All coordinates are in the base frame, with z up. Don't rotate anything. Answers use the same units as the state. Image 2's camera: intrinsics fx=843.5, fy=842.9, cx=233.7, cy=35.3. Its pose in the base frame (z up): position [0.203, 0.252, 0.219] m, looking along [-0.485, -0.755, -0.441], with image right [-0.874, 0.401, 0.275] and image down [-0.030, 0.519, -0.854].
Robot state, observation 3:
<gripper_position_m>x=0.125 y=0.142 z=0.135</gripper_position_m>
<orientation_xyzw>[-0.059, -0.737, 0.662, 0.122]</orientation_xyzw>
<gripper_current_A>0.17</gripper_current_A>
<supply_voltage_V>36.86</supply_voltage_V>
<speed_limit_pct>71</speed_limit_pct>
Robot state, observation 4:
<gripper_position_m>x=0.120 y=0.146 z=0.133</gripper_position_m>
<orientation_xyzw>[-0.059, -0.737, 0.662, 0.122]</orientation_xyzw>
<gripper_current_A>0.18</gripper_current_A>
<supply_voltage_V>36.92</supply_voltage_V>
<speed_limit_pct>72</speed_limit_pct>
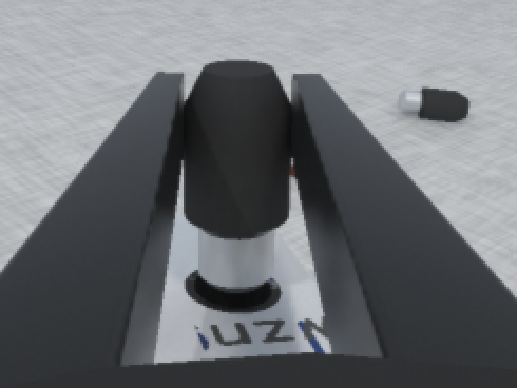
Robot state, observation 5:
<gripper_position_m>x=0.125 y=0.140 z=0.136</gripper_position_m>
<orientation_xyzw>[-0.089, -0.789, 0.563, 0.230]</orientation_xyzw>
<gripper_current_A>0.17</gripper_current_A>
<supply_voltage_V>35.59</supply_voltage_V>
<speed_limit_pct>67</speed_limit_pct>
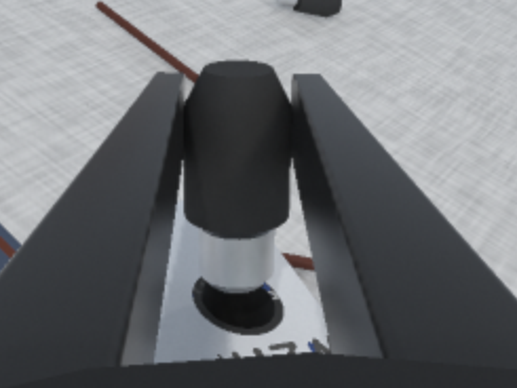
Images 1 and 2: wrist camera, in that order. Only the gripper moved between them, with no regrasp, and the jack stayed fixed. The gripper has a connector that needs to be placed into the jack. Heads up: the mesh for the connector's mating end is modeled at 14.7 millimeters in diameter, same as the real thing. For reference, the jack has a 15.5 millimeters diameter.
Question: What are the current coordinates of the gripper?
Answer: x=0.125 y=0.140 z=0.136
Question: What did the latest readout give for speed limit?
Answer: 67%
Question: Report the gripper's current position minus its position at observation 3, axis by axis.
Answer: x=0.000 y=-0.002 z=0.001
